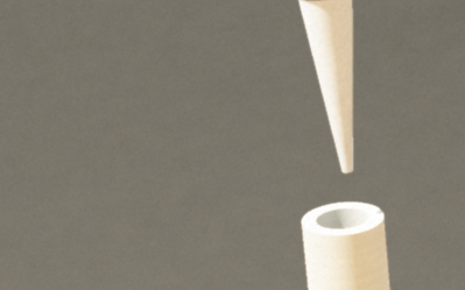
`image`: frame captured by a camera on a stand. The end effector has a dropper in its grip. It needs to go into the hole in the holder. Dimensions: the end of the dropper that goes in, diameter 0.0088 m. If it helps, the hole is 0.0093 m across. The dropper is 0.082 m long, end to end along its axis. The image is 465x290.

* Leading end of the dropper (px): (347, 170)
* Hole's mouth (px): (342, 218)
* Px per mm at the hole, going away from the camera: 2.3
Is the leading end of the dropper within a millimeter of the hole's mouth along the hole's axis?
No
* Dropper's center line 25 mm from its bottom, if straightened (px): (334, 28)
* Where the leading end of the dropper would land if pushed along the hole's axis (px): (351, 217)
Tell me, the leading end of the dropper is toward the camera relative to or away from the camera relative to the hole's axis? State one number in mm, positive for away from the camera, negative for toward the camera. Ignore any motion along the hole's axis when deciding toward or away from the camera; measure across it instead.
0.2
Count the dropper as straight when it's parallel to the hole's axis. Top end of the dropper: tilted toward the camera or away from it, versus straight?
Away
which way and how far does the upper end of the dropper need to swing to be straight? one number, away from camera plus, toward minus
-2.3°
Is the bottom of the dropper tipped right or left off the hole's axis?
Right
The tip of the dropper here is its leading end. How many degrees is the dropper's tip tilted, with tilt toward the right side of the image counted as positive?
2.0°
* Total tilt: 3.1°
